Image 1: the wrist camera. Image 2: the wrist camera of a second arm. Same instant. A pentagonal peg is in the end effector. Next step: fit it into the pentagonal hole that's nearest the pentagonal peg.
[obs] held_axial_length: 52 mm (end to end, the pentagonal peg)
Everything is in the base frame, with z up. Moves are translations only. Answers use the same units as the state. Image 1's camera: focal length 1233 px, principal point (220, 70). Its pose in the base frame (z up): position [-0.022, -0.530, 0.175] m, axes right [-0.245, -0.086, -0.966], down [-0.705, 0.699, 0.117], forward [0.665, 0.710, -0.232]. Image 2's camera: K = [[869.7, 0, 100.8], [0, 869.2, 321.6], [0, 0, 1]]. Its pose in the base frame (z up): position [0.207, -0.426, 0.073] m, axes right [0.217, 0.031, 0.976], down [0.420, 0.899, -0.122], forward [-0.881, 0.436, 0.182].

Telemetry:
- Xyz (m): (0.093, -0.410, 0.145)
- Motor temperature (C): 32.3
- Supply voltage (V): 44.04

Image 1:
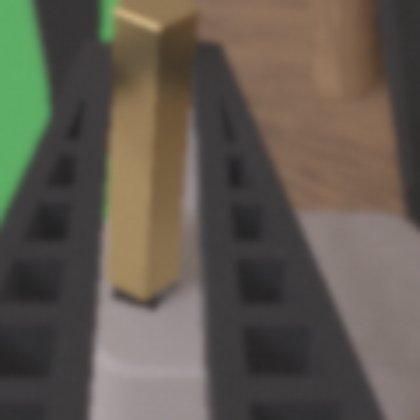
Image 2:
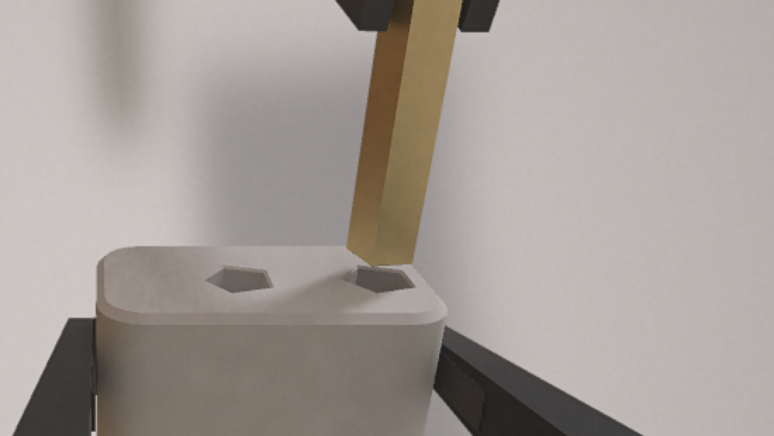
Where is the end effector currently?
(0.093, -0.410, 0.145)
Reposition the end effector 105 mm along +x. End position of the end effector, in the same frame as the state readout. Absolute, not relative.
(0.198, -0.410, 0.145)
